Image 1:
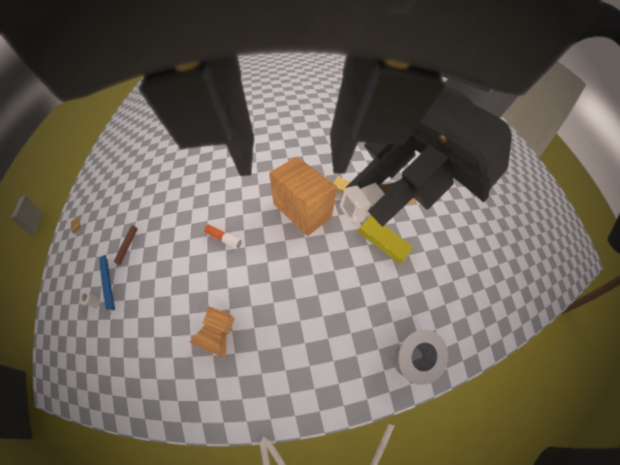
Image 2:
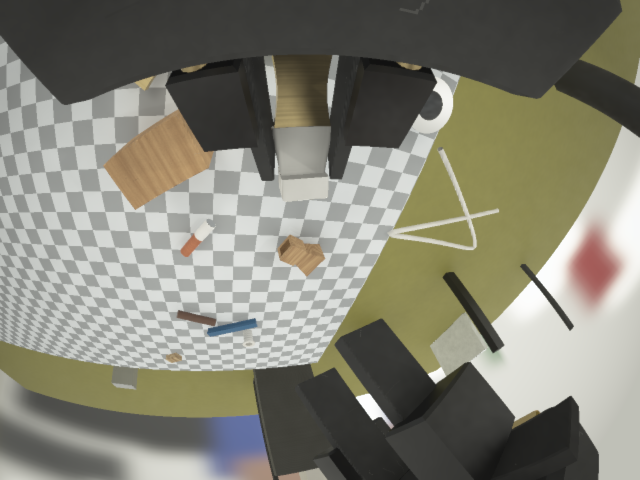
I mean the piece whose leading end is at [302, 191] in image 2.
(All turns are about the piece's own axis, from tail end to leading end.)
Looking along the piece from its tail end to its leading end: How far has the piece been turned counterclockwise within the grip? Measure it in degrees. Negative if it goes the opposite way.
10
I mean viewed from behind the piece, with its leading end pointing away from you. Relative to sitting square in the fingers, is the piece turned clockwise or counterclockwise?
Counterclockwise
